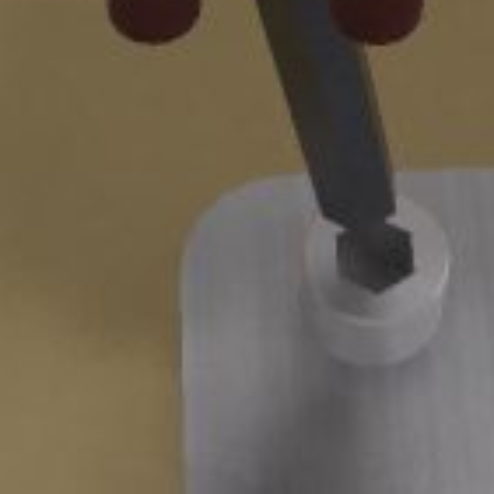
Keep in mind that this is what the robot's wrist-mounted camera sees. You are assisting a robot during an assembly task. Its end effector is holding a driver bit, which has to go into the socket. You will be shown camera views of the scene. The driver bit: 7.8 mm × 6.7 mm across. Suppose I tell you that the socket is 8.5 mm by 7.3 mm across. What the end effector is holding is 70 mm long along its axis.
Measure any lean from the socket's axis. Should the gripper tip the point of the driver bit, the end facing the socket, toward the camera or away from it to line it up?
Toward the camera

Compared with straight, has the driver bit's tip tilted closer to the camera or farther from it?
Farther from the camera.

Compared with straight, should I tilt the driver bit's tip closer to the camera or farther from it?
Closer to the camera.

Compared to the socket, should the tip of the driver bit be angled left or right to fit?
Left.

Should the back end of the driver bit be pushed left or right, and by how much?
Right, 8°

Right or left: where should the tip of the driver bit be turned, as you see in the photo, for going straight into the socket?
left

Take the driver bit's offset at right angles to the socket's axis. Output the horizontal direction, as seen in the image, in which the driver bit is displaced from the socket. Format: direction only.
left

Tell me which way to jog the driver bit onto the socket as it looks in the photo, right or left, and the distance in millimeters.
Right, 2.0 millimeters
